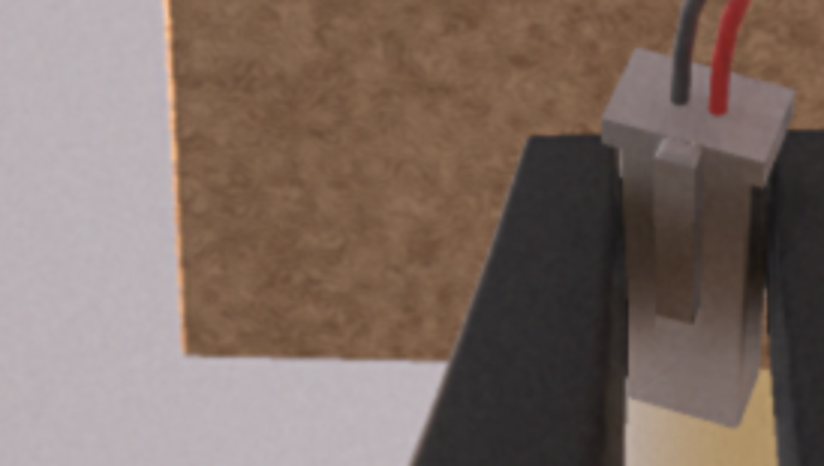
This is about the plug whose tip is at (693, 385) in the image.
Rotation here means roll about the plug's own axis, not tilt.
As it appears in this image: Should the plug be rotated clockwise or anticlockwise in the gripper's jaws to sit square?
Anticlockwise
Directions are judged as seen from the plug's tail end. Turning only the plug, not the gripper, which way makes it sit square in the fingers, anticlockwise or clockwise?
Anticlockwise
